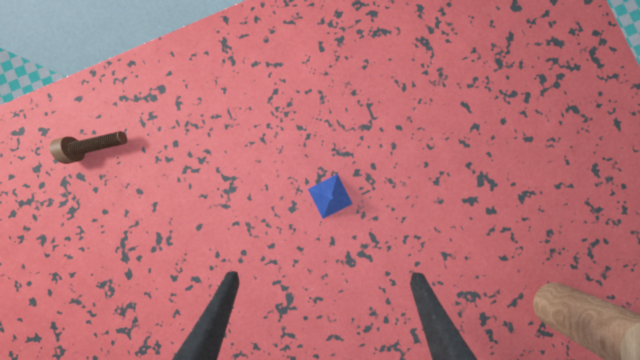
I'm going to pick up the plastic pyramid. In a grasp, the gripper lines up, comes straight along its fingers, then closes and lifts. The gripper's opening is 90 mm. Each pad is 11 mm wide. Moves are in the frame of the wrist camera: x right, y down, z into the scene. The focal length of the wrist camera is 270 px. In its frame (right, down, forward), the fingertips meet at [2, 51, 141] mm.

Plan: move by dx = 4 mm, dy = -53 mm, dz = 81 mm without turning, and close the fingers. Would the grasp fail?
Yes.

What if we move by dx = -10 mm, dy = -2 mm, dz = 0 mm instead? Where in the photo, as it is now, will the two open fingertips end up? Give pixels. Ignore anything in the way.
[219, 274] and [391, 275]

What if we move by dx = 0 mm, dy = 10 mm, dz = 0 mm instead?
[238, 295] and [411, 297]

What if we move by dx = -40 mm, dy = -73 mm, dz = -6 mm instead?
[155, 136] and [334, 136]

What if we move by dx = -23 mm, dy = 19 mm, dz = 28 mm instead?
[216, 291] and [359, 292]
